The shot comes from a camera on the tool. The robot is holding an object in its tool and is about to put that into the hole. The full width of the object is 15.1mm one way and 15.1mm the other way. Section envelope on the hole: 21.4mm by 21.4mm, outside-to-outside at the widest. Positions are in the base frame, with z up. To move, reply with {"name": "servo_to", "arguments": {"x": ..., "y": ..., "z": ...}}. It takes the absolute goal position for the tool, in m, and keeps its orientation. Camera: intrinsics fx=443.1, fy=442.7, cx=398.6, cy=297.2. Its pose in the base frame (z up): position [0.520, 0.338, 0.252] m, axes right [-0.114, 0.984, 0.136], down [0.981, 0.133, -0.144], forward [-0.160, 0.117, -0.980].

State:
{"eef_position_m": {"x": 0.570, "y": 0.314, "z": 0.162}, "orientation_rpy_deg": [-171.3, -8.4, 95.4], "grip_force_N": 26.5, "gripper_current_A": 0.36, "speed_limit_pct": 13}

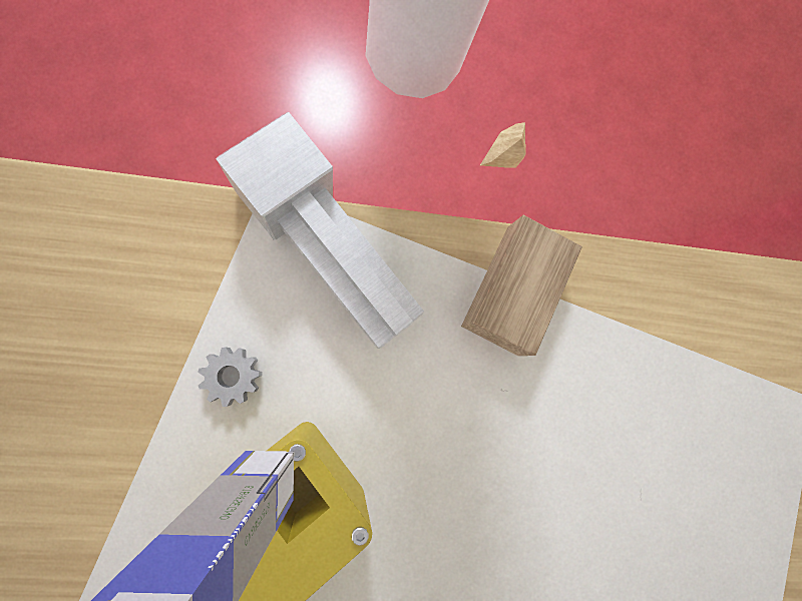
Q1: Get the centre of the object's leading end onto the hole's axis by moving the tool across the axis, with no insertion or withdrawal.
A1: {"name": "servo_to", "arguments": {"x": 0.592, "y": 0.320, "z": 0.162}}
